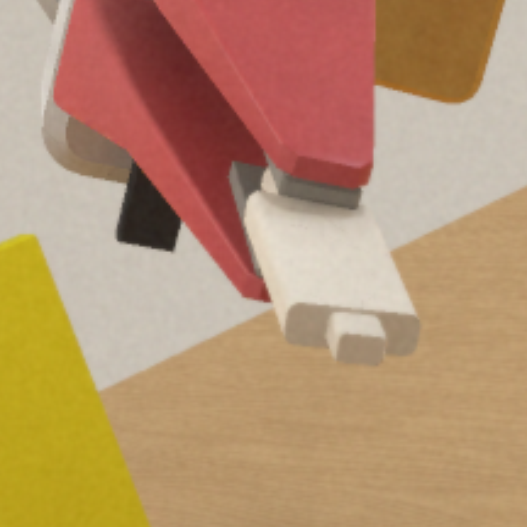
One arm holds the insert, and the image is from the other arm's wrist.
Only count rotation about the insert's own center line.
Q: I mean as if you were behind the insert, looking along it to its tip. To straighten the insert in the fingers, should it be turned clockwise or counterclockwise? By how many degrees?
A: Counterclockwise, 5 deg
